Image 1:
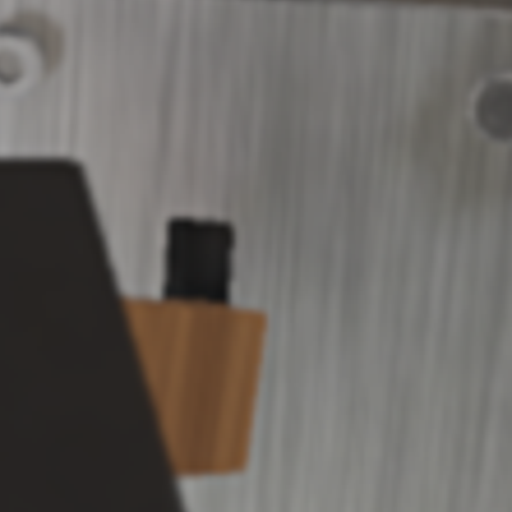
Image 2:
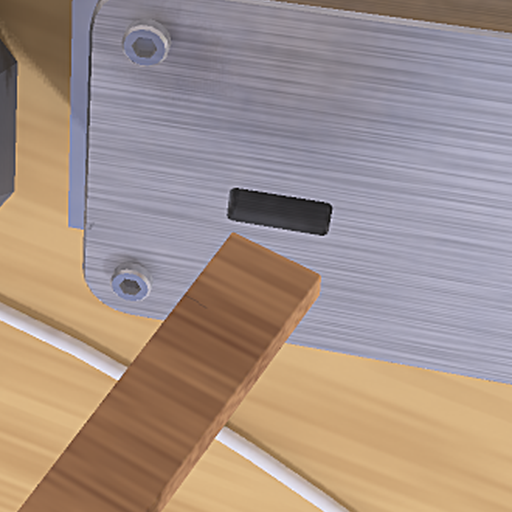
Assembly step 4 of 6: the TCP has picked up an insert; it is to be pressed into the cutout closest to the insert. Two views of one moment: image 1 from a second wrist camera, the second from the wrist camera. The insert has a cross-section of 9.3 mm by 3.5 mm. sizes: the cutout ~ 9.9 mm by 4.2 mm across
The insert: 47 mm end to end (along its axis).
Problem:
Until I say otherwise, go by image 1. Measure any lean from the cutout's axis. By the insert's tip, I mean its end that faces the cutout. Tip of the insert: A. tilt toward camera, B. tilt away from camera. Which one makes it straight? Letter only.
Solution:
A
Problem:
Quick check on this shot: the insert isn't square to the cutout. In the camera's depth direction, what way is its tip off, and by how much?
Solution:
Away from the camera, 19°
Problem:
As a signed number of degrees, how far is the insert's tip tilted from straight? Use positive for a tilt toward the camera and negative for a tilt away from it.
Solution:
-19°
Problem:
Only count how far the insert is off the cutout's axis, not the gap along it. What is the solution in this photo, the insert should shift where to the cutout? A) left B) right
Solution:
A
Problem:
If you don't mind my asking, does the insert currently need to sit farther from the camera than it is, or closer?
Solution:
closer
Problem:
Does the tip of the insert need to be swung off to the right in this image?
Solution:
No.
